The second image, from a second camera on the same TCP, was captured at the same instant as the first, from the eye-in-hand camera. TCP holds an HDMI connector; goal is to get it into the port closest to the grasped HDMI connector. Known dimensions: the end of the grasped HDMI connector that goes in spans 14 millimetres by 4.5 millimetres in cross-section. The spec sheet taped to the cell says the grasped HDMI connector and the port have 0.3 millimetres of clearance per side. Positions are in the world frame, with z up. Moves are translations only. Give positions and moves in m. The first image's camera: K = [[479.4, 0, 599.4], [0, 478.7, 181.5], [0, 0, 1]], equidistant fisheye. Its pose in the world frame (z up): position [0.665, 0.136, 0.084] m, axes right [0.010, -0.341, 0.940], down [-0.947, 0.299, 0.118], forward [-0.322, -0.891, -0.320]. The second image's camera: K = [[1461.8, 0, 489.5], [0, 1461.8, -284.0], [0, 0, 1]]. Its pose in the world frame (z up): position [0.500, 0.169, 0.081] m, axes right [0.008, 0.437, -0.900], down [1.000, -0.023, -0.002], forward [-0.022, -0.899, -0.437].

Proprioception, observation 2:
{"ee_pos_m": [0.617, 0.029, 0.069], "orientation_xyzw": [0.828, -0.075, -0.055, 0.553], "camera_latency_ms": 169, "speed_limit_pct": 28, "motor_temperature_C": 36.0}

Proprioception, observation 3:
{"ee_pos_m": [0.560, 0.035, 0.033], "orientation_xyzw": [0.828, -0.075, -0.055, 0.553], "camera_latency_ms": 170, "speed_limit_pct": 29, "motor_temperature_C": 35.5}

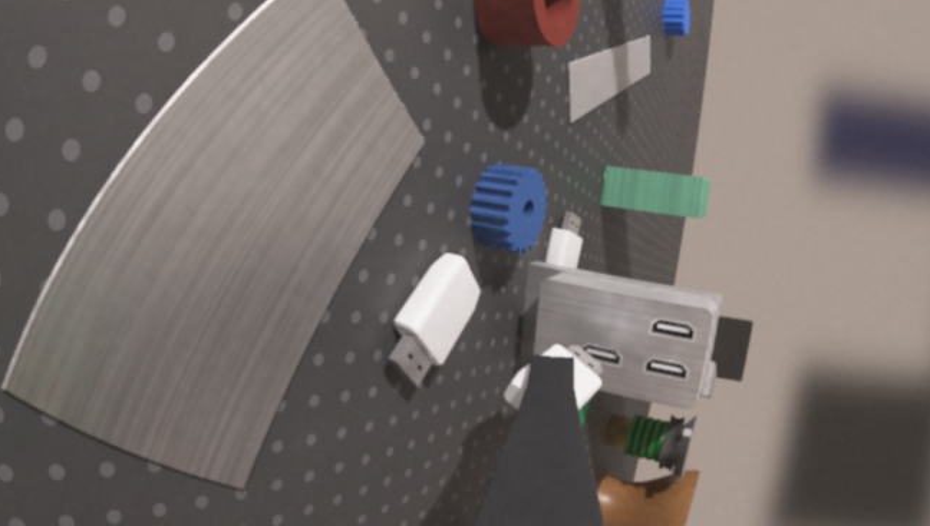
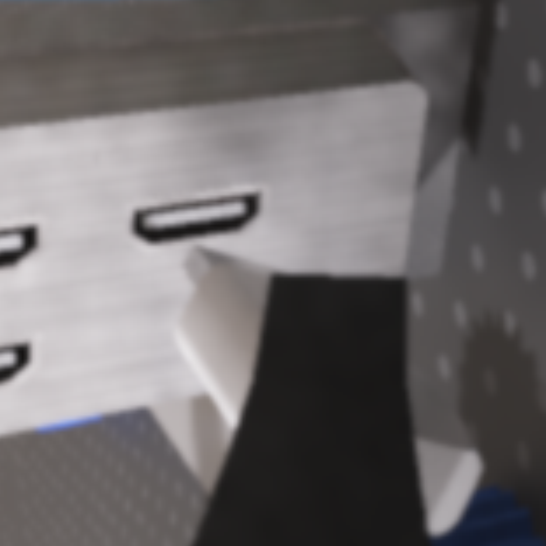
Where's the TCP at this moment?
[0.560, 0.035, 0.033]
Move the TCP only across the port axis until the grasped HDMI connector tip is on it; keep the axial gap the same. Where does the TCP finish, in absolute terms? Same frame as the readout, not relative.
[0.559, 0.035, 0.035]
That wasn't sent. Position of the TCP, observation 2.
[0.617, 0.029, 0.069]
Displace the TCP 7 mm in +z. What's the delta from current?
[0.000, 0.000, 0.007]
